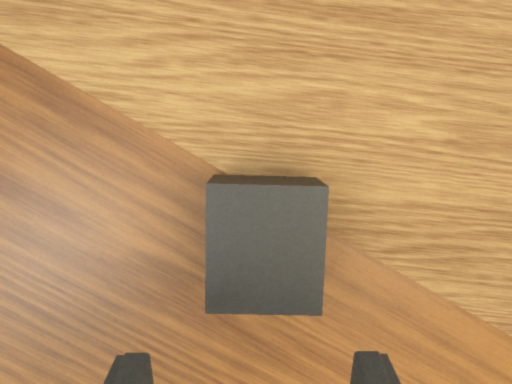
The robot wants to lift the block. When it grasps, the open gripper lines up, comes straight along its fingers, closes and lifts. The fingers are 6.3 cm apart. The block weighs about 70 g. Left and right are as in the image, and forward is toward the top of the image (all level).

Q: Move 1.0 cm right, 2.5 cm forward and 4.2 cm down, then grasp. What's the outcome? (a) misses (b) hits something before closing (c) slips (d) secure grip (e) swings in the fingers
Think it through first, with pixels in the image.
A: Open fingertips: [198, 256] and [351, 256]
Their height above the table: 2.3 cm
Way in: clear.
The fingers overlap it by 1.1 cm from their tips.
Width at the pads: 4.6 cm
Once gripped, the pads press on it head-on.
Weight: about 70 g
Center of mass: [264, 240]
The pads can hold that.
Answer: d

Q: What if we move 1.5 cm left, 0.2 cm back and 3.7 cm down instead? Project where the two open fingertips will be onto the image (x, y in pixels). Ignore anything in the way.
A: [137, 323] and [291, 323]

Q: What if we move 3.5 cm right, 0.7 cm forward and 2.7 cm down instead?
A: [259, 314] and [423, 313]

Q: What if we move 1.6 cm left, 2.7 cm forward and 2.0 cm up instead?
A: [68, 322] and [313, 321]

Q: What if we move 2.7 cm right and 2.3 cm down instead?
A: [239, 336] and [407, 336]
